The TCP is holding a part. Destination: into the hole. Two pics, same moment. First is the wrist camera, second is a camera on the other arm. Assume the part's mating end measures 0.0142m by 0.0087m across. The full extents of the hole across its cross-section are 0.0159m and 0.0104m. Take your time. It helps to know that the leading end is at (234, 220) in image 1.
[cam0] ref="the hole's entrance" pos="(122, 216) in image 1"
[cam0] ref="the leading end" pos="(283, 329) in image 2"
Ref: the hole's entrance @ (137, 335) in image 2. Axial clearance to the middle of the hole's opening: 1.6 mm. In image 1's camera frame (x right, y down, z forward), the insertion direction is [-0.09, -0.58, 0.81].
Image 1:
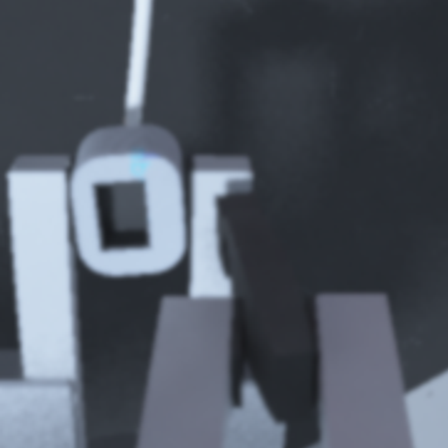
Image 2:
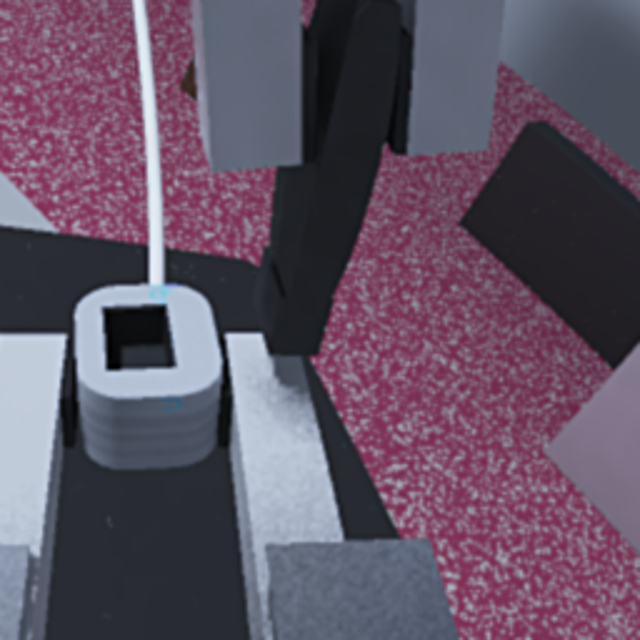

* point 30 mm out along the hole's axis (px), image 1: (115, 291)
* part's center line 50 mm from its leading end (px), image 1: (282, 357)
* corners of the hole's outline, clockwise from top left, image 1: (94, 185), (143, 181), (149, 246), (102, 250)
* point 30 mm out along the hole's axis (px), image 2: (137, 176)
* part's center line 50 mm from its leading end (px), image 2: (351, 45)
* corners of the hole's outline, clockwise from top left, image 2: (104, 307), (164, 305), (174, 366), (108, 369)
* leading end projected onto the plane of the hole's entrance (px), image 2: (282, 336)
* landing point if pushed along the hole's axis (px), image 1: (234, 217)

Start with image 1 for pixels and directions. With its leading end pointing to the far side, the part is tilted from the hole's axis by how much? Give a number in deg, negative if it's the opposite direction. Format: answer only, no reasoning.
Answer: 0

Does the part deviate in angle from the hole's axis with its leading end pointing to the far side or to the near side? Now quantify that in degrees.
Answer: 0°

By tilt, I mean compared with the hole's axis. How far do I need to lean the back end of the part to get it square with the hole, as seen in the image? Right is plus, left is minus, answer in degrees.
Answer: -6°

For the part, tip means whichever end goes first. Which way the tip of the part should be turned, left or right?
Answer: It should be turned to the right.

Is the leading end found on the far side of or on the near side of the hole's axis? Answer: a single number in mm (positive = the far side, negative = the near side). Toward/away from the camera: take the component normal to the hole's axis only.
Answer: +0.8
